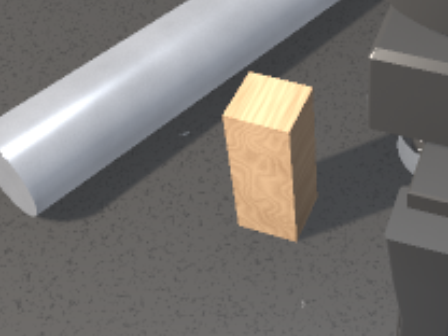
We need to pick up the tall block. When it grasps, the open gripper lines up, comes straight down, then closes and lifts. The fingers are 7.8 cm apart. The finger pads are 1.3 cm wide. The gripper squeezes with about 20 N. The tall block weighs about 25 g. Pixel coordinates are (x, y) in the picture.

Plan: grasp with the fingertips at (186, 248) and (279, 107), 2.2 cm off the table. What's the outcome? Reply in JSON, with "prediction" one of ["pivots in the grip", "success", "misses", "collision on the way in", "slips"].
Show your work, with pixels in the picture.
Way in: clear.
The fingers overlap it by 4.5 cm from their tips.
Width at the pads: 2.3 cm
Once gripped, the pads press on it head-on.
Weight: about 25 g
Center of mass: (273, 159), 1.2 cm horizontally from the middle of where it's gripped
The pads can hold that.
Answer: {"prediction": "success"}
